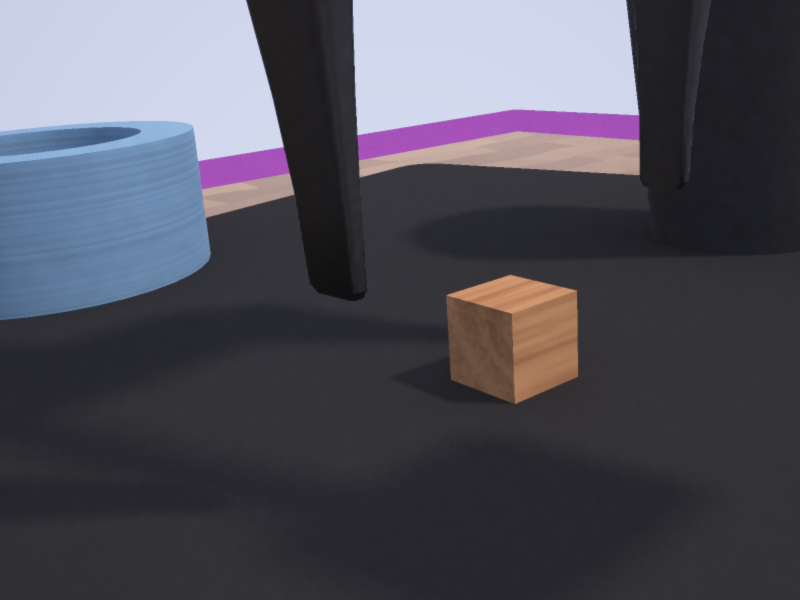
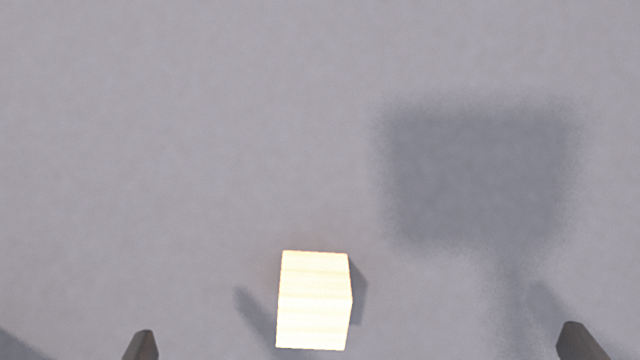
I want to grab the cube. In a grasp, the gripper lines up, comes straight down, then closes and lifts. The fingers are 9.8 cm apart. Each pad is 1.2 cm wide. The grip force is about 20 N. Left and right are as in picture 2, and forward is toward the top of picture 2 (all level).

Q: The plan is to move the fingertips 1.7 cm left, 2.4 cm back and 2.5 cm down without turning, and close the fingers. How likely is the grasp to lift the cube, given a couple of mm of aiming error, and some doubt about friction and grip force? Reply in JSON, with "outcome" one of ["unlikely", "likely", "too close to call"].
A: {"outcome": "likely"}

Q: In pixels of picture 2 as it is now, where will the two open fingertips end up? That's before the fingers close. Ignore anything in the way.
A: [140, 329] and [447, 323]

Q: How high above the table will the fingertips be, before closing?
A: 1.4 cm
